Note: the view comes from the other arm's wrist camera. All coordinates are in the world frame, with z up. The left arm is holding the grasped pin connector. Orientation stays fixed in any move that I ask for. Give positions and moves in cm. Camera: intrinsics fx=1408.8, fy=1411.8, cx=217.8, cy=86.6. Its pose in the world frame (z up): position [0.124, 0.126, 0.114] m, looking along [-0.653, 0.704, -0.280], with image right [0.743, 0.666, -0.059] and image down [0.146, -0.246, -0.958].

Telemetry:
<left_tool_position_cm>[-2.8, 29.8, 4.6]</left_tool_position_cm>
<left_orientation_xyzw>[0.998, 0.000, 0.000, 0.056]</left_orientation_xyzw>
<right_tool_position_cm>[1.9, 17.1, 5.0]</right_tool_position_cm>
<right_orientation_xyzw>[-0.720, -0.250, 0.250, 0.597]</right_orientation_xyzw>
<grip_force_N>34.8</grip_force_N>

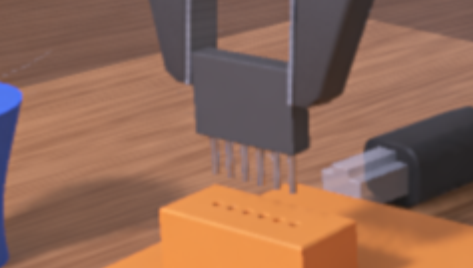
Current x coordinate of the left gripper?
-2.8
